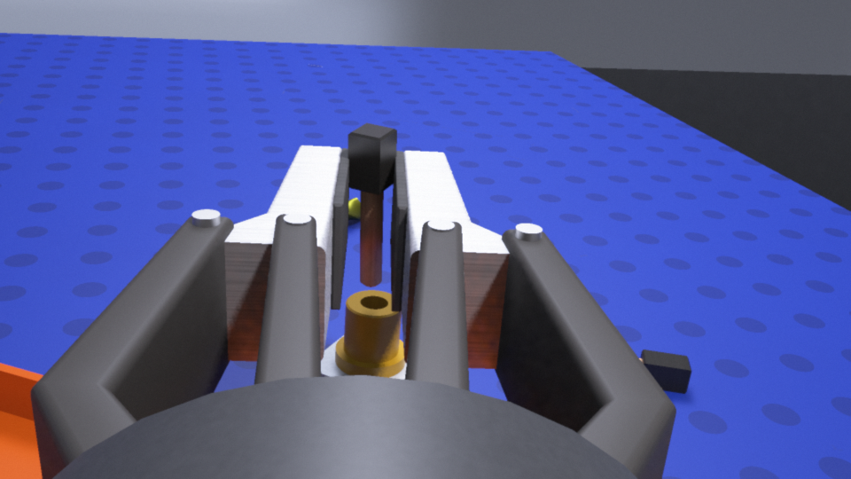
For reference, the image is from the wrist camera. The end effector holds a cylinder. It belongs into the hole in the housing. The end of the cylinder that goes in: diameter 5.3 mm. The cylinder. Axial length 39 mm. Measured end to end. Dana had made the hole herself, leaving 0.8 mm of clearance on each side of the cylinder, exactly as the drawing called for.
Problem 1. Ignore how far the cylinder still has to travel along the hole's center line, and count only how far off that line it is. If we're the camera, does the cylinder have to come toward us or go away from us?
away from us
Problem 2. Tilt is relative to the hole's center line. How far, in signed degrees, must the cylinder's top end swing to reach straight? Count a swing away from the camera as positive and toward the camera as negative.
+4°
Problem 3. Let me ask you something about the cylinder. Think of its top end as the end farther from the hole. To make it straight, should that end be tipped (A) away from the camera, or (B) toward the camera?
A
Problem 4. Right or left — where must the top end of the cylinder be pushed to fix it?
It must be pushed to the right.
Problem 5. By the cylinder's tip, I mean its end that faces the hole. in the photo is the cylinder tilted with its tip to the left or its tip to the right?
right
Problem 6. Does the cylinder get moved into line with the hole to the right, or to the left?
right
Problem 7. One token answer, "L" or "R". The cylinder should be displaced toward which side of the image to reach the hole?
R
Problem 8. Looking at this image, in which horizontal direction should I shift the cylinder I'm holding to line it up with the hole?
To the right.
